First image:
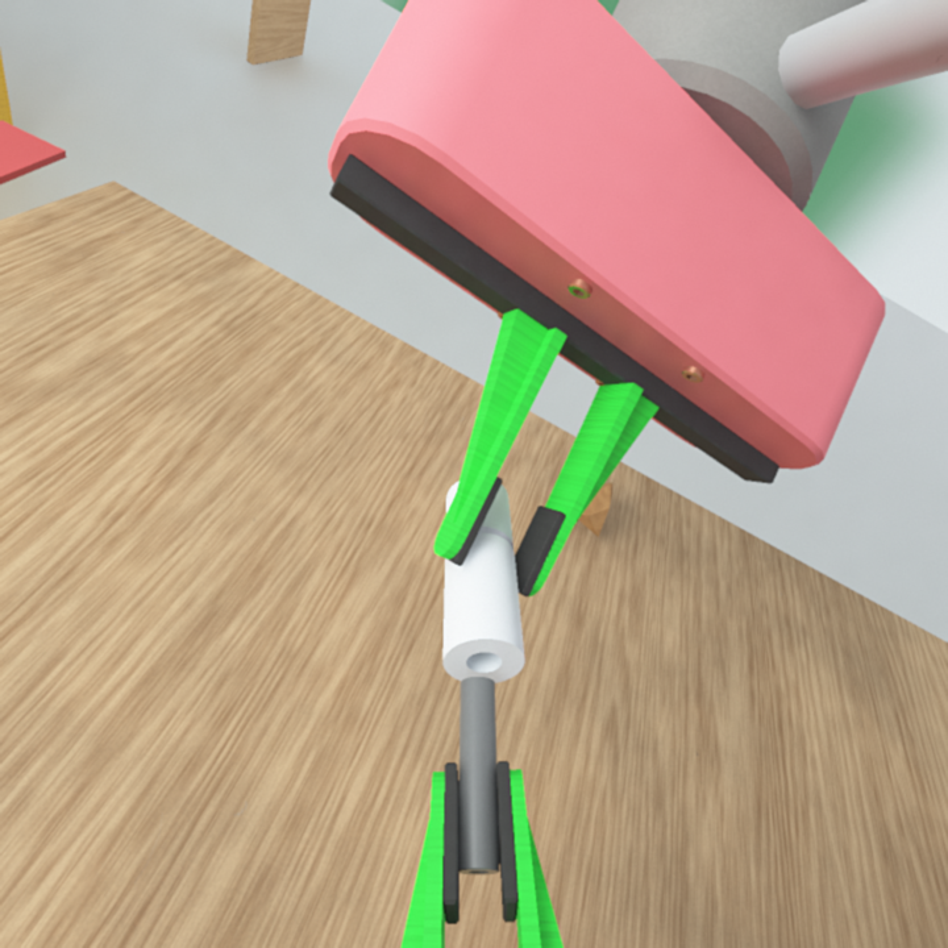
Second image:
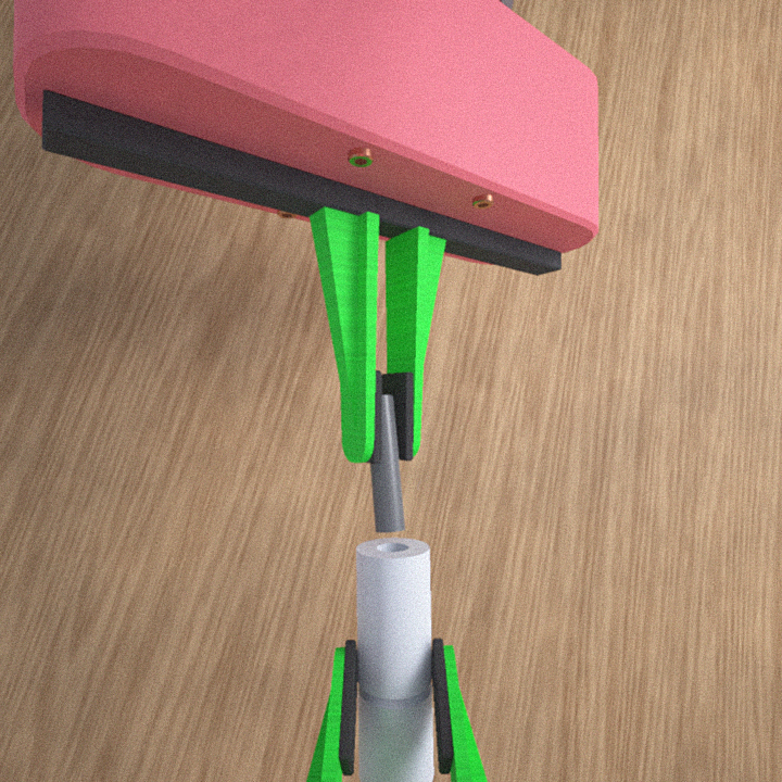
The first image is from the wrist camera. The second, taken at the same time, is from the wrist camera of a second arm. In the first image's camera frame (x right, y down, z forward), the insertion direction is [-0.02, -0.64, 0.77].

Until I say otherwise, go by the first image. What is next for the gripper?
Swing the grasped spacer's tail end 9.0° closer to the camera, pivoting on its tip. Move the grasped spacer 1.4 mm right and 2.7 mm closer to the camera. Then slide it straight in.
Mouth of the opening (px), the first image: (483, 662)
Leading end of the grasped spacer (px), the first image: (477, 683)
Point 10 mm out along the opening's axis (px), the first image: (485, 710)
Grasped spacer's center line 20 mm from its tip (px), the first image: (478, 795)
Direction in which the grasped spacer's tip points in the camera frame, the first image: [0.00, -0.75, 0.66]
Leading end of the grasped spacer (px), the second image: (390, 530)
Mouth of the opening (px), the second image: (392, 547)
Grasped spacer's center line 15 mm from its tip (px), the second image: (384, 465)
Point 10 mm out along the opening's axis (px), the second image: (392, 502)
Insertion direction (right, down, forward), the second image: [0.02, 1.00, -0.04]
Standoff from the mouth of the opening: 2.9 mm
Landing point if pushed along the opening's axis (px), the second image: (390, 543)
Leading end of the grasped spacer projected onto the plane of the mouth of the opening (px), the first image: (477, 670)
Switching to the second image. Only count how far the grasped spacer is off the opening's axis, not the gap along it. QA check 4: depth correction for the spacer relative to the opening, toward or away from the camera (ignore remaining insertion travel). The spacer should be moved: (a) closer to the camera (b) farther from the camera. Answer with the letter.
a
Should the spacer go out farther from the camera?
No
